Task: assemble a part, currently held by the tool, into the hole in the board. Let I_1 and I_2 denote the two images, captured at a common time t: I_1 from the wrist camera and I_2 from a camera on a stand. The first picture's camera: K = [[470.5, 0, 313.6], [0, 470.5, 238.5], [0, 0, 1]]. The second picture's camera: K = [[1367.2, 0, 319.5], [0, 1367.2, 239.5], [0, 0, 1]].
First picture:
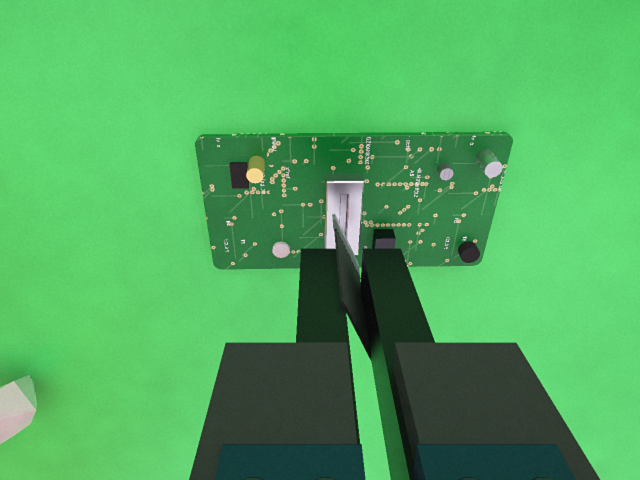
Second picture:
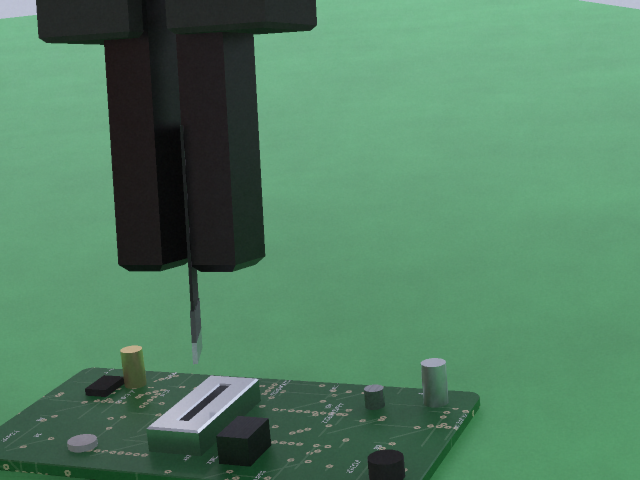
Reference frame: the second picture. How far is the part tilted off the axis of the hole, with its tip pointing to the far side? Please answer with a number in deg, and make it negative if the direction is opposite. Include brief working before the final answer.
If it were straight, the part would be seen about 71° from end-on
It's seen about 79° from end-on
Its rear end leans 79 - 71 = 8° to the far side, so its tip points to the near side
Final answer: -8
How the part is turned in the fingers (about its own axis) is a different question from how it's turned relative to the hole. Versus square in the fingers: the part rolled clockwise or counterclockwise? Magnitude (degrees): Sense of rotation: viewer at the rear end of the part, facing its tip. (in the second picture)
Counterclockwise, 24°
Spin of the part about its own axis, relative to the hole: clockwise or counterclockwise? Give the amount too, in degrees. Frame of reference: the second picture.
Counterclockwise, 24°
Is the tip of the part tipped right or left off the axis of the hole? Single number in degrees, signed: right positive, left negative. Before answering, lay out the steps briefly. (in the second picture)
Tip at x=197, y=355
10 mm back along its center line: x=194, y=304
If it were straight, that would be at x=192, y=306
The difference has a component of 2.9 px right
At about 5.23 px/mm, that's 2.9 / 5.23 = 0.6 mm
Its rear end leans asin(0.6 / 10) = 3° that way, so its tip points left
Final answer: -3
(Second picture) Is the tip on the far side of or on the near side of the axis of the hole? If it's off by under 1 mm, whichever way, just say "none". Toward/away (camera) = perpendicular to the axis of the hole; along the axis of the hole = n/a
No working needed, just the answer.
none
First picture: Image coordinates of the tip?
x=345, y=238
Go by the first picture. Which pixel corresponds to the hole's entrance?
x=343, y=221
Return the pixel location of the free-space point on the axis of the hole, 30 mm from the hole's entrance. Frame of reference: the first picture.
x=352, y=285
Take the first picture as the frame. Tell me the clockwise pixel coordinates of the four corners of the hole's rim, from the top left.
x=341, y=195, x=348, y=195, x=345, y=245, x=339, y=245
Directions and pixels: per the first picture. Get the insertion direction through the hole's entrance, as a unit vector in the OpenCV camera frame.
[-0.03, -0.57, 0.82]
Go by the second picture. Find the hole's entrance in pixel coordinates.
x=204, y=401
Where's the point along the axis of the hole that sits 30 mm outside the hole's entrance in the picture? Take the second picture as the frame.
x=187, y=254
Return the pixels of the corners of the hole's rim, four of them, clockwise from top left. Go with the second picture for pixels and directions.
x=177, y=419, x=219, y=383, x=229, y=384, x=187, y=420
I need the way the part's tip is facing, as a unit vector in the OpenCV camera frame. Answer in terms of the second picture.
[0.05, 0.99, 0.10]
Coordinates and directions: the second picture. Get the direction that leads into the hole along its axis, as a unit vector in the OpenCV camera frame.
[0.09, 0.96, 0.26]
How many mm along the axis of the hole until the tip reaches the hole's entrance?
9.5 mm
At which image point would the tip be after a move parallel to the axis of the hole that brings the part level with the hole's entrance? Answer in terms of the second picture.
x=203, y=401
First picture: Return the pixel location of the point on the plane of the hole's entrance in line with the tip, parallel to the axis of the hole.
x=342, y=221
